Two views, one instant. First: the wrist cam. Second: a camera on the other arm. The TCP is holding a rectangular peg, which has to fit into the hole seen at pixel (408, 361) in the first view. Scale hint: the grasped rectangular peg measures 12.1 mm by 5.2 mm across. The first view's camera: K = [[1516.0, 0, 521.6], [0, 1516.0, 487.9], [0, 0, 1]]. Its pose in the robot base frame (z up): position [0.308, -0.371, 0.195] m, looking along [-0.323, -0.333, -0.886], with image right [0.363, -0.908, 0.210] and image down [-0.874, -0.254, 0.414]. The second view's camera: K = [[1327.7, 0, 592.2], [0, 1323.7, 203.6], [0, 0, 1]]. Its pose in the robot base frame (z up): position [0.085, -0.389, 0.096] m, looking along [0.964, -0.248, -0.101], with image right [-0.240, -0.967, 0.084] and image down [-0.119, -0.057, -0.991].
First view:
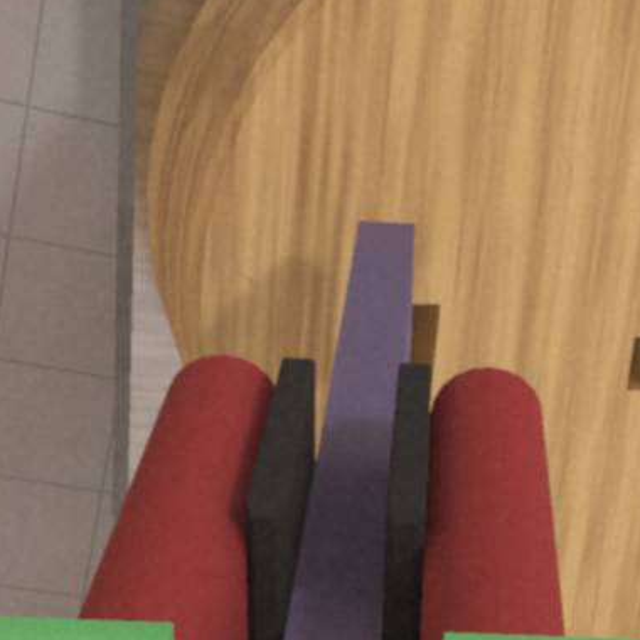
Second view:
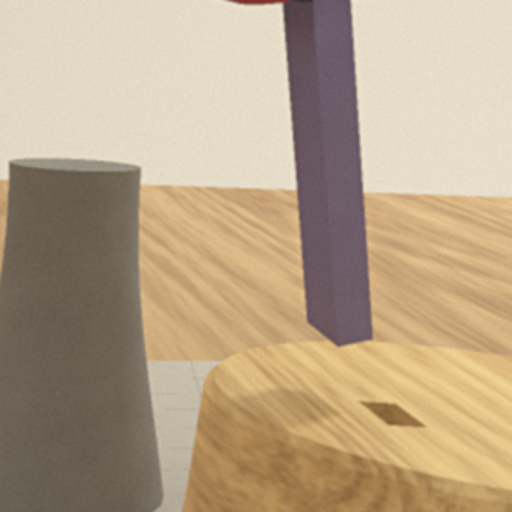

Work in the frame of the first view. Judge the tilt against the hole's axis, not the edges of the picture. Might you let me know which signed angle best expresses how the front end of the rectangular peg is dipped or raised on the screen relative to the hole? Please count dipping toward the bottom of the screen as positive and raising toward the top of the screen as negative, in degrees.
-3°
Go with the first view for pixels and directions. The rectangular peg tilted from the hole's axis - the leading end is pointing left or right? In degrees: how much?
right, 16°
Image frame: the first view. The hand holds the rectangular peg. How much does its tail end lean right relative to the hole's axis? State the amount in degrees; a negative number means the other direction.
-16
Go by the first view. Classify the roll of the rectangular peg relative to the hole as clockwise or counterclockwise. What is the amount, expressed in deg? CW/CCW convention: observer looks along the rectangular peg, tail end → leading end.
counterclockwise, 4°
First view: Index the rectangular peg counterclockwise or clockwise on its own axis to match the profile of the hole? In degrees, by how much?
clockwise, 4°
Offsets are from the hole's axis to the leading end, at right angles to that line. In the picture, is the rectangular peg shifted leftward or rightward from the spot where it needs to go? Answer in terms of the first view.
It's shifted leftward.
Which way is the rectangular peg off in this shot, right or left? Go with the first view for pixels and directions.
It's off to the left.
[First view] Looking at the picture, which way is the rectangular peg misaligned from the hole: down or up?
Up
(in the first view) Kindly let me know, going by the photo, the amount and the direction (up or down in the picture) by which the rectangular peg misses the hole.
Up, 11.7 mm
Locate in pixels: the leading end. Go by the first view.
(385, 282)
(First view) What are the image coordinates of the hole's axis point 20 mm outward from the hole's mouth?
(461, 434)
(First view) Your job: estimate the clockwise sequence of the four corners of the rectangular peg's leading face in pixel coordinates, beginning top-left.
(359, 220), (415, 223), (411, 342), (357, 339)
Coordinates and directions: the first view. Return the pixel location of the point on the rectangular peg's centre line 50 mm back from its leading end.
(352, 559)
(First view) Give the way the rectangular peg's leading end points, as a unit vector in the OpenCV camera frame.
[-0.03, -0.49, 0.87]
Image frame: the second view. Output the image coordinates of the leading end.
(339, 330)
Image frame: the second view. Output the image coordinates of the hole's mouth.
(392, 414)
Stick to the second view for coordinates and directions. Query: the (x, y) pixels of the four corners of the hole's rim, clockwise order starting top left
(357, 401), (395, 403), (428, 427), (388, 425)
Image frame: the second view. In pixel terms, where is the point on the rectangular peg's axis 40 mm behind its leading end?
(319, 52)
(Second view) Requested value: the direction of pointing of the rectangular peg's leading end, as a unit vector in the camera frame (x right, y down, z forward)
[0.02, 0.97, 0.26]
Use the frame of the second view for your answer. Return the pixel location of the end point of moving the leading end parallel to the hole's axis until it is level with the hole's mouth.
(329, 391)
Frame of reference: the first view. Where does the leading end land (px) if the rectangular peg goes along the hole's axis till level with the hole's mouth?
(365, 256)
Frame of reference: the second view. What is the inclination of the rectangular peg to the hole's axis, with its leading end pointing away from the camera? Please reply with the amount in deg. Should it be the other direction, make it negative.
11
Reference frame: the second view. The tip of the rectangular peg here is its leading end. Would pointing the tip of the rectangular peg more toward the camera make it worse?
No
